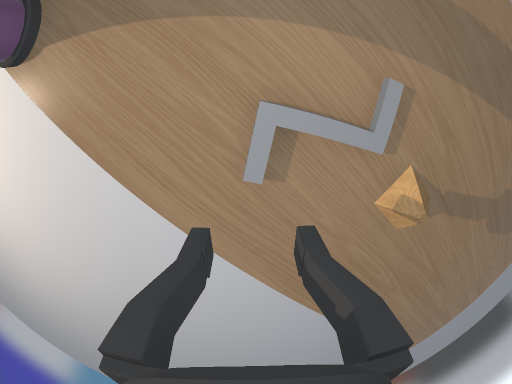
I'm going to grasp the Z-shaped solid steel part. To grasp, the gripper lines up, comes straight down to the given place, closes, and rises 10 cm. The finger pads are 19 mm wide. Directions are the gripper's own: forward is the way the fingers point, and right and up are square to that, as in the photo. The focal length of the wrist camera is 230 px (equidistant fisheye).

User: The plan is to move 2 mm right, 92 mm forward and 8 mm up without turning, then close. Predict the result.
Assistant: It's held firmly, and lifts cleanly.

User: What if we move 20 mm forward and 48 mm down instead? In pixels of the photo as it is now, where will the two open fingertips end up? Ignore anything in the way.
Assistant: [223, 275] and [284, 274]

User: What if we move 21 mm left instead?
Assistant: [174, 241] and [255, 241]
